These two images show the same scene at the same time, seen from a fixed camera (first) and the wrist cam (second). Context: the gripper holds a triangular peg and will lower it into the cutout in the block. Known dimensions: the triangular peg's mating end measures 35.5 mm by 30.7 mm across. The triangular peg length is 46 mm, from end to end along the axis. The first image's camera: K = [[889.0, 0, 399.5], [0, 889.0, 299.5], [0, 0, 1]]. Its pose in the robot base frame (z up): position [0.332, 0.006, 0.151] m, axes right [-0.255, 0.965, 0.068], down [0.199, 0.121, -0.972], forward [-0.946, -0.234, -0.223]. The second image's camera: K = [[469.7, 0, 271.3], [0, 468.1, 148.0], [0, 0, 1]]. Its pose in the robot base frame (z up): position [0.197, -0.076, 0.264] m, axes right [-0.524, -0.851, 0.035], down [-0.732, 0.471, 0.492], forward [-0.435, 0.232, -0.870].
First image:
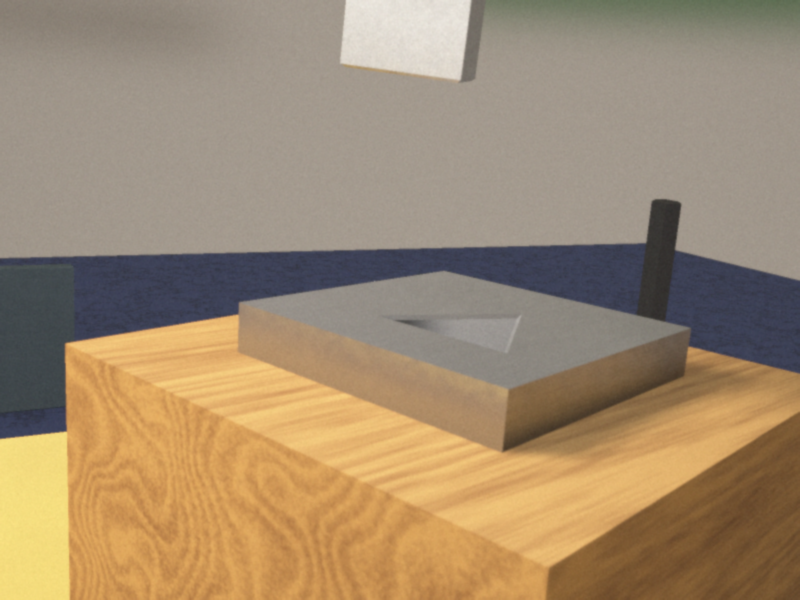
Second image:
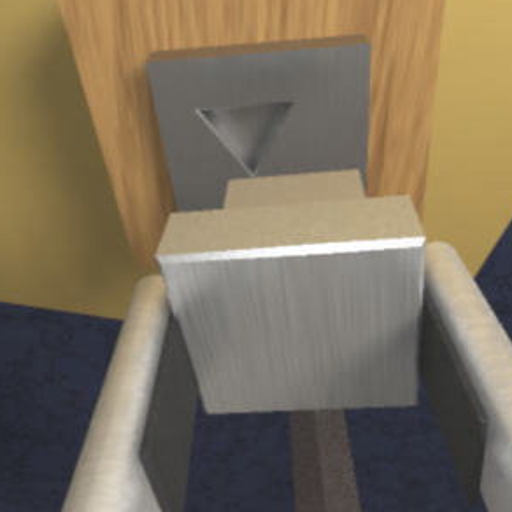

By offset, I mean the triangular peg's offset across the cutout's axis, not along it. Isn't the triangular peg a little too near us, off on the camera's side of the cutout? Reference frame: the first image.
No

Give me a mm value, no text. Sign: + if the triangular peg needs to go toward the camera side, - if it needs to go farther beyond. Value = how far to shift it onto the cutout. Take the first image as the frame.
5.0

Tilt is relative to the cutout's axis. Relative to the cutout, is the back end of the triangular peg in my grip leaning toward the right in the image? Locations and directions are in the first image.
Yes

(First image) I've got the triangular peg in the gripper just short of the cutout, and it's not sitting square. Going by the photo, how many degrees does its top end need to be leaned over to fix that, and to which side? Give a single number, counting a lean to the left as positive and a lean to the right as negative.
2.9°

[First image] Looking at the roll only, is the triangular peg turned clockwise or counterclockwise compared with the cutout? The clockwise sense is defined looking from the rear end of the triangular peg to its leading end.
counterclockwise

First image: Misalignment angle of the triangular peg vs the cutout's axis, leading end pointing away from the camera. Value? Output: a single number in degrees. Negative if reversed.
2.6

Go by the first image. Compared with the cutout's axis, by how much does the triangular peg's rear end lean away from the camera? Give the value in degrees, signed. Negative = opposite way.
-2.6

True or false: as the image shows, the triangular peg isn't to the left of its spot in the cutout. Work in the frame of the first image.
False
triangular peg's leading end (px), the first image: (424, 76)
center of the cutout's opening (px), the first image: (468, 326)
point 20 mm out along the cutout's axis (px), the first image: (475, 244)
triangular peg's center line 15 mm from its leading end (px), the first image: (432, 10)
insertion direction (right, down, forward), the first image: [-0.07, 0.97, 0.22]
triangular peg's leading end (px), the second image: (296, 203)
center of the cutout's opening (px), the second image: (248, 131)
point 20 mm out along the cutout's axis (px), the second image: (247, 156)
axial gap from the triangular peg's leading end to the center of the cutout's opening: 57.9 mm
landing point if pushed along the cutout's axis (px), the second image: (284, 116)
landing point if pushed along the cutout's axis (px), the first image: (407, 316)

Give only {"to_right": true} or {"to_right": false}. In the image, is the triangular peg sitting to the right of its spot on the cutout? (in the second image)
{"to_right": true}
